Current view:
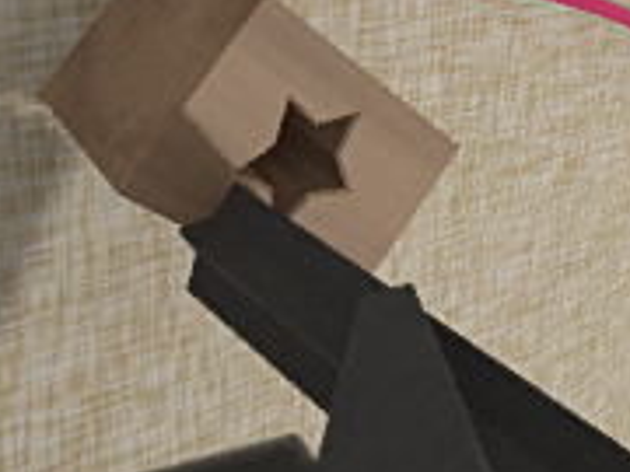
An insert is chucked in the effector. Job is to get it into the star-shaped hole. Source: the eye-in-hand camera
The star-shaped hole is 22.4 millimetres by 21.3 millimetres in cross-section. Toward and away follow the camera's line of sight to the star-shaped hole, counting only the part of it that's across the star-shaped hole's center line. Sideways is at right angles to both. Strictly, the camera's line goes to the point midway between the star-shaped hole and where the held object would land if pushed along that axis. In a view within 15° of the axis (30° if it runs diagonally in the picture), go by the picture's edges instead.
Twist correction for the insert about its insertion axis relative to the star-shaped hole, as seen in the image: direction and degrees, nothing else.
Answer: counterclockwise 24°

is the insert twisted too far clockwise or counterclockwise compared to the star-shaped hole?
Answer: clockwise

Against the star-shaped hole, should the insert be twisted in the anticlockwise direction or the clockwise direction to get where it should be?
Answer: anticlockwise

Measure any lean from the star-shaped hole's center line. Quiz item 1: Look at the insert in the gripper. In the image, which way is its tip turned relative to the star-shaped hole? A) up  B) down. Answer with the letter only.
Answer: B

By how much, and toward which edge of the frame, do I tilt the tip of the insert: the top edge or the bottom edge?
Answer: 6° toward the top edge

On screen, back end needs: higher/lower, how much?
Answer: Lower, 6°

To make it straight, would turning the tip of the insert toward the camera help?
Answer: No

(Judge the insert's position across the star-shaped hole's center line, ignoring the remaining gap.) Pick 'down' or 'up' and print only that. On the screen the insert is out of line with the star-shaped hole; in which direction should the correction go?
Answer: up

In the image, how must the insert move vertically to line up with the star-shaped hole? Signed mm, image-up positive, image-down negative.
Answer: +16.7 mm

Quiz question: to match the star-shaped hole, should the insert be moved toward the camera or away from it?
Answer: Away from it

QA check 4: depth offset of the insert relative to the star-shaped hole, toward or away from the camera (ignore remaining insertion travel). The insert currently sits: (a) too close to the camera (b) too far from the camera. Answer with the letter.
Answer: a
